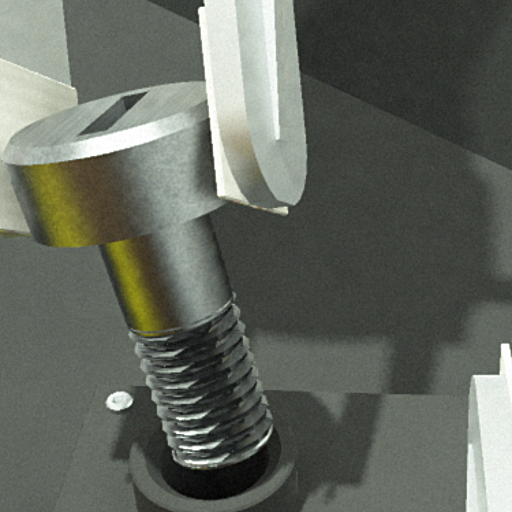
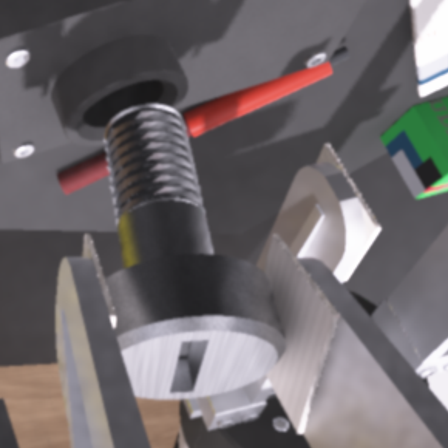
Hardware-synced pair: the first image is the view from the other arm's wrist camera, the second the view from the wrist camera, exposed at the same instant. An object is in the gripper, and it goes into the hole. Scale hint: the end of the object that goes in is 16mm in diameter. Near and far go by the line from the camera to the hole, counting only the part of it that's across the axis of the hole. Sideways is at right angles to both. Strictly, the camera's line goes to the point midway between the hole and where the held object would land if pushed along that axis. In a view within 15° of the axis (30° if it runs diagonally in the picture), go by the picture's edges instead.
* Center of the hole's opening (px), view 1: (213, 450)
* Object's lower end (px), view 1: (225, 442)
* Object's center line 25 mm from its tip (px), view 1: (175, 294)
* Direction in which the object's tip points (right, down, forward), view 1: [0.20, 0.88, 0.44]
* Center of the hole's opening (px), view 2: (126, 112)
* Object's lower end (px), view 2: (143, 128)
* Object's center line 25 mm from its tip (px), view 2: (162, 232)
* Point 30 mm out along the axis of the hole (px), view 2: (185, 247)
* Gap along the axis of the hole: 3.6 mm
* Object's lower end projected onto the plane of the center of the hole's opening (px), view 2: (136, 113)
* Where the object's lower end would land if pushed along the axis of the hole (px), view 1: (226, 458)
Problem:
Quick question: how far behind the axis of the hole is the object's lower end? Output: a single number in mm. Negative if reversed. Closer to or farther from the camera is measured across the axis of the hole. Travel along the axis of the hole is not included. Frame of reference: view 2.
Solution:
2.3
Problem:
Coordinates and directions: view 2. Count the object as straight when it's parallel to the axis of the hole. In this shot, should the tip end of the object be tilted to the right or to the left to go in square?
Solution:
It should be tilted to the left.
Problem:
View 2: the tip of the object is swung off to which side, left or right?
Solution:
right
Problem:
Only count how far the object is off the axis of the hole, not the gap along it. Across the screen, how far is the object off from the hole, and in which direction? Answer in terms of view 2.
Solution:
1.6 mm to the right
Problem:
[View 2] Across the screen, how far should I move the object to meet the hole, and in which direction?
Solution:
1.6 mm to the left
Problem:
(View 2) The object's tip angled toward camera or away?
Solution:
away
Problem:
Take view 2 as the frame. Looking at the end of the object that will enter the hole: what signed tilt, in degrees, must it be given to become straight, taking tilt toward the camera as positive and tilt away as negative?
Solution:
17°
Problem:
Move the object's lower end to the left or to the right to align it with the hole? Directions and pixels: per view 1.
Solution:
Left
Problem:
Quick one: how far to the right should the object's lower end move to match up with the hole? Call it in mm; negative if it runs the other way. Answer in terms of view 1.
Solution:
-1.8
